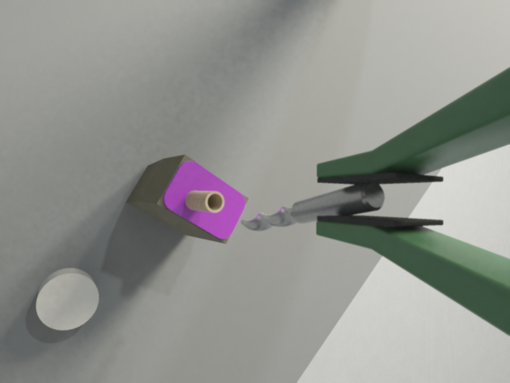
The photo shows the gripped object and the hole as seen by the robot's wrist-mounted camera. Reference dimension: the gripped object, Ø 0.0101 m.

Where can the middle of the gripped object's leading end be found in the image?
[248, 224]
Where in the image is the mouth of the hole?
[215, 202]
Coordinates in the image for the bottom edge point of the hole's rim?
[213, 210]
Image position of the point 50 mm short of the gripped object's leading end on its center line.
[293, 213]
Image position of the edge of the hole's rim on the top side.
[216, 193]
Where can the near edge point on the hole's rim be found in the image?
[207, 201]
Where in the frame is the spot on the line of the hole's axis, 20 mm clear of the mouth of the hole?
[230, 203]
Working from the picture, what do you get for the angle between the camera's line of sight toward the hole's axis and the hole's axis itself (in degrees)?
28°
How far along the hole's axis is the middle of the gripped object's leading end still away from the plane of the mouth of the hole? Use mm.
43 mm
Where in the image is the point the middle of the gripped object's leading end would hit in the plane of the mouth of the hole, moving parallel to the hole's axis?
[213, 218]
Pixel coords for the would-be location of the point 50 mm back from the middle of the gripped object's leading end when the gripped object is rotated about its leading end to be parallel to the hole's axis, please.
[308, 234]
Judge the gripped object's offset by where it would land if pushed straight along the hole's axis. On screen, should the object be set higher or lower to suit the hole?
higher
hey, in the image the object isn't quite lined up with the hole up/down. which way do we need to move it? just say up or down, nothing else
up
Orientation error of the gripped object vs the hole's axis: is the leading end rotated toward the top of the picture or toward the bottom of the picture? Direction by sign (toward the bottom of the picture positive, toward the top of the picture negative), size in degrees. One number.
10
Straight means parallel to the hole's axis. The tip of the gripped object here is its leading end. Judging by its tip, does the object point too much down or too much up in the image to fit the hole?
down
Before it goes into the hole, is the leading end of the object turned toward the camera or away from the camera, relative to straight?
away
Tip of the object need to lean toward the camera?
Yes
